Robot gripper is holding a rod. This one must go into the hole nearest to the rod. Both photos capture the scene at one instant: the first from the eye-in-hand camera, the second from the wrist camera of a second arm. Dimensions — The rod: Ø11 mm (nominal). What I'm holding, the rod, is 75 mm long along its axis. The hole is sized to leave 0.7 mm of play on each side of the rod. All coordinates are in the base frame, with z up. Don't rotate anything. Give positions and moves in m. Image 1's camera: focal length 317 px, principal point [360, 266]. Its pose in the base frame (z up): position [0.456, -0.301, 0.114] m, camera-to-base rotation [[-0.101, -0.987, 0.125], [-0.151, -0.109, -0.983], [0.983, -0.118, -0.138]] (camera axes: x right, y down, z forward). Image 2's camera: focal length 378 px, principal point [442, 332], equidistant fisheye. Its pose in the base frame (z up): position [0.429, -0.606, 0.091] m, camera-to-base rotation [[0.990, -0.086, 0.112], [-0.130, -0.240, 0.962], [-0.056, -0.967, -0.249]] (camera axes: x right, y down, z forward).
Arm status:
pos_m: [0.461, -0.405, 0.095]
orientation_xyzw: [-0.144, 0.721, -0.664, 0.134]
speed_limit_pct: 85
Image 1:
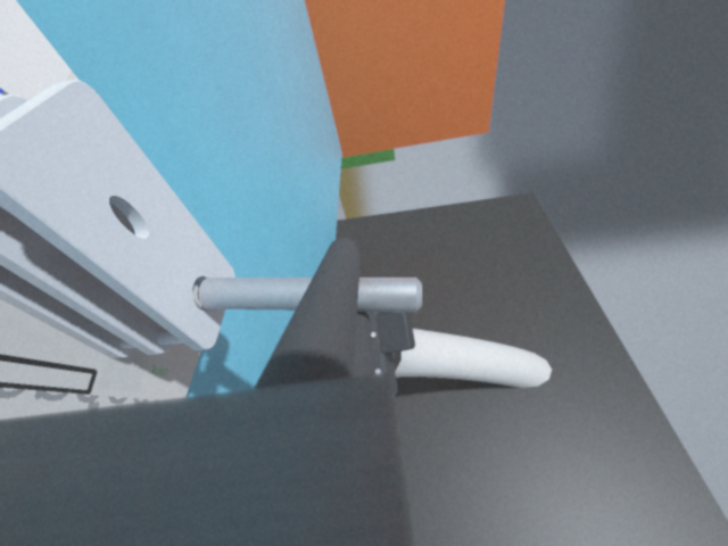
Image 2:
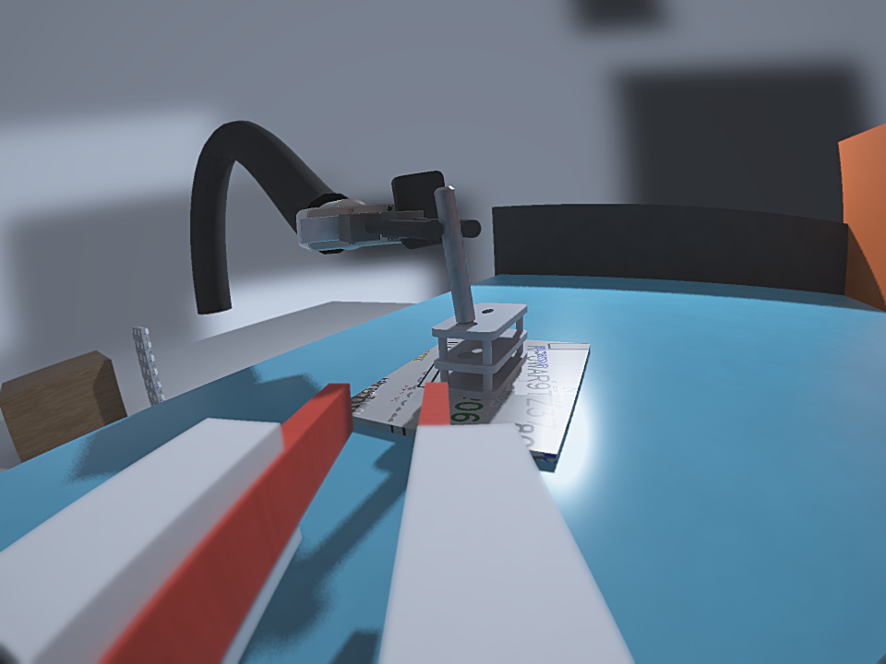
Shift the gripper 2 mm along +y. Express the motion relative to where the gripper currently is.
[0.000, 0.002, 0.000]
